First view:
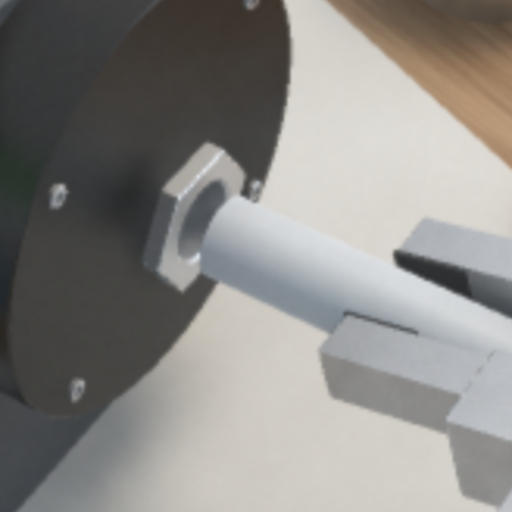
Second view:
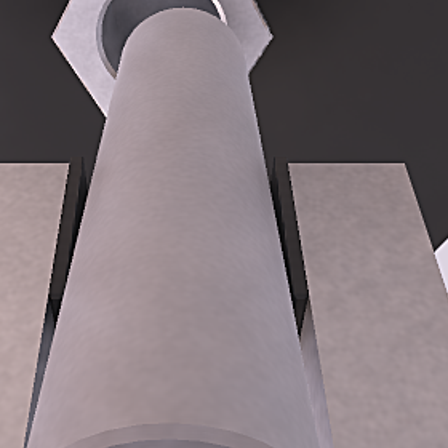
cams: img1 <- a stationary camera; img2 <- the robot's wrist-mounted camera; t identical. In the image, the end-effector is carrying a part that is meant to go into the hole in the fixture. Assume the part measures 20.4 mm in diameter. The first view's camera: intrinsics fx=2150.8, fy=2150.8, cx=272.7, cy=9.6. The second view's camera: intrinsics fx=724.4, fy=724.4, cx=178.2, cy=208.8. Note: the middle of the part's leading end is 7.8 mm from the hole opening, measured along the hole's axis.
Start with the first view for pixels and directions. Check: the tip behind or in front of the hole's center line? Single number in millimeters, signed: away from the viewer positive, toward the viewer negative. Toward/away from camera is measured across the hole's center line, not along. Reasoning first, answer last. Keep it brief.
The first view: tip at (222, 235), hole at (203, 221)
The second view: tip at (182, 70), hole at (162, 38)
Let g be the gap along the axis, d the offset away from the first view's camera, and s the offset downward in the first view
s ≈ 1.1 mm
In the first view it looks 5.4 mm out along the axis: 0.92 g + 0.4 d = 5.4
In the second view it looks 4.9 mm out along the axis: 0.31 g - 0.71 d - 0.63 s = 4.9
Solving: g = 7.8 mm, d = -4.5 mm
Final answer: -4.5
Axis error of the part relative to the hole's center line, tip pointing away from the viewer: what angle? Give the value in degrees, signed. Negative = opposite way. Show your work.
If it were straight, the part would be seen about 67° from end-on
It's seen about 68° from end-on
Its back end leans 68 - 67 = 1° away from the viewer, so its tip points toward the viewer
Final answer: -1
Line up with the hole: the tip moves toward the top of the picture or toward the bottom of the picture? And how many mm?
up, 1.1 mm
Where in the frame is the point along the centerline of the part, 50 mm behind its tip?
(407, 321)
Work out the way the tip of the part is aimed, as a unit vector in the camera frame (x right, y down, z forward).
[-0.85, -0.35, 0.39]
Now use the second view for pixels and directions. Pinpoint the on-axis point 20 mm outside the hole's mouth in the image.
(159, 81)
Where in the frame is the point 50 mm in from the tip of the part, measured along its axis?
(178, 240)
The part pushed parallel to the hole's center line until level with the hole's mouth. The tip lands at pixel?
(182, 54)
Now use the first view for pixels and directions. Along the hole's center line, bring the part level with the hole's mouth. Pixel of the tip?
(195, 222)
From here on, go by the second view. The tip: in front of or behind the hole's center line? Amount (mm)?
behind, 2.7 mm
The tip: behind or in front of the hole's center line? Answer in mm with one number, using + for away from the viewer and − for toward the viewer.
2.7
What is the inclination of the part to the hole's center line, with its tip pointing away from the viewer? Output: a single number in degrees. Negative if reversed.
0
